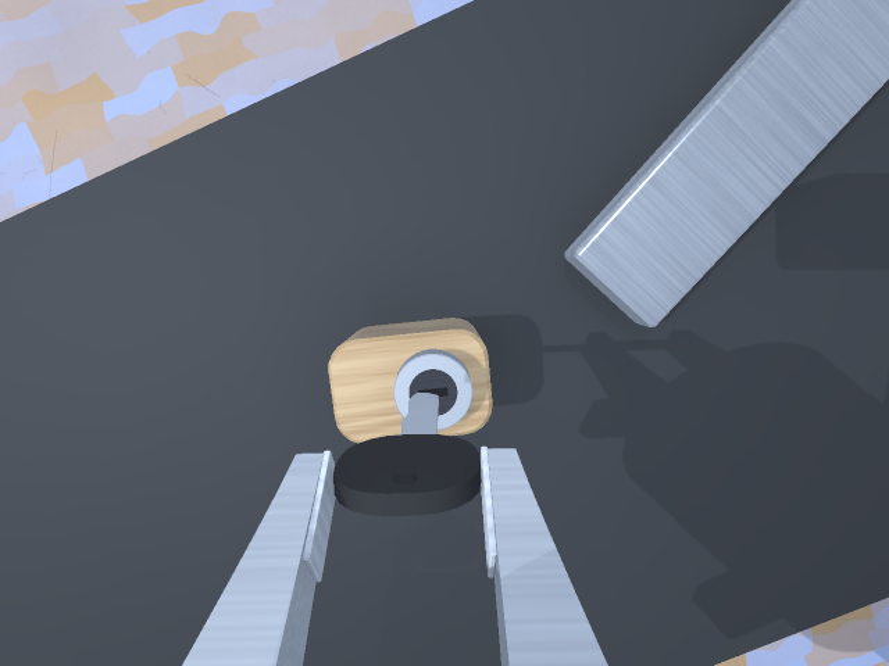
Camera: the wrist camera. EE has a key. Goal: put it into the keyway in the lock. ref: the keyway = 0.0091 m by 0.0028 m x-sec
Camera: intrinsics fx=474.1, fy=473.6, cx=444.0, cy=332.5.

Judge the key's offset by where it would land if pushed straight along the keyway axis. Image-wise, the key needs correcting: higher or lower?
Lower
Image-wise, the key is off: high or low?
High
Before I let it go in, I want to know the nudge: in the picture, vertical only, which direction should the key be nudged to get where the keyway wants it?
Down
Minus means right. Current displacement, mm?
3 mm
